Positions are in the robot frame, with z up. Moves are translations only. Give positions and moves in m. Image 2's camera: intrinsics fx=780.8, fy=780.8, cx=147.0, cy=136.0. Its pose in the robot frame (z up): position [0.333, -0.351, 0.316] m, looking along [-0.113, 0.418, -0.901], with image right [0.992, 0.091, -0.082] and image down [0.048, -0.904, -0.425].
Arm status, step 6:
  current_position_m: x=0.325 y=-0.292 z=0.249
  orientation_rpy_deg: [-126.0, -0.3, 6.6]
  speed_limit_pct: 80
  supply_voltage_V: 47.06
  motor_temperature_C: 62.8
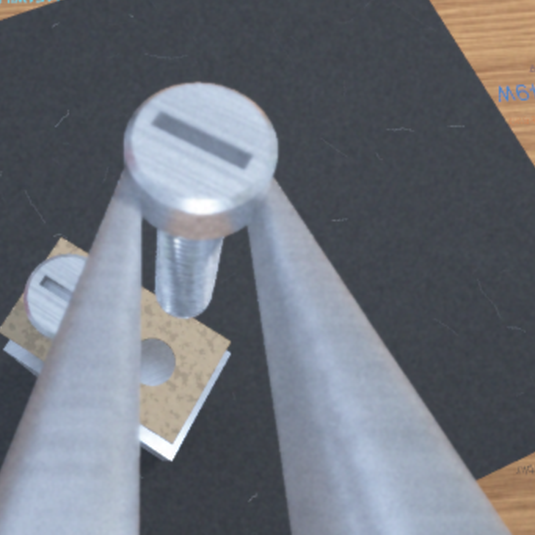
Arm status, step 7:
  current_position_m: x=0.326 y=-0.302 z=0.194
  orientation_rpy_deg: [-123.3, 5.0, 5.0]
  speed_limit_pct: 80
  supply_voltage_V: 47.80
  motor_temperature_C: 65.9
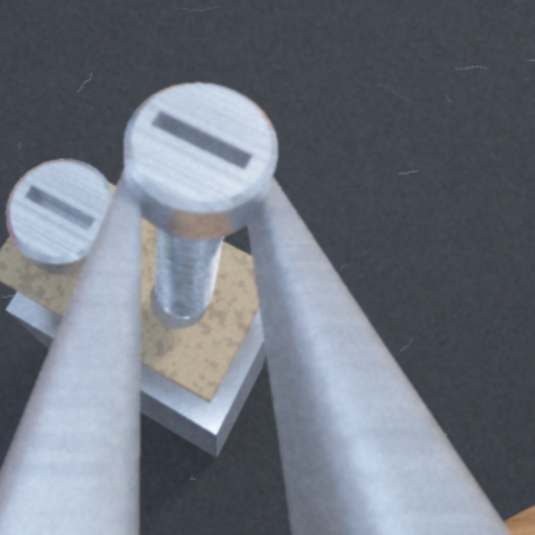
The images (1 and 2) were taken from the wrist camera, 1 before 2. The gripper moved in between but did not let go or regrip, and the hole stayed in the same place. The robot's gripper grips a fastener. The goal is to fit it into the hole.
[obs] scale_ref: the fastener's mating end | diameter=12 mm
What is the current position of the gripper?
x=0.326 y=-0.302 z=0.194
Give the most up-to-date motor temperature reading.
65.9 C
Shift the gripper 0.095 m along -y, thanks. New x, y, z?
x=0.326 y=-0.397 z=0.194
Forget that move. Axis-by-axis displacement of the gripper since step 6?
x=0.001 y=-0.010 z=-0.055
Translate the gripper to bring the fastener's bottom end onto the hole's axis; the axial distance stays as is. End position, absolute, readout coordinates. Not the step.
x=0.325 y=-0.301 z=0.194
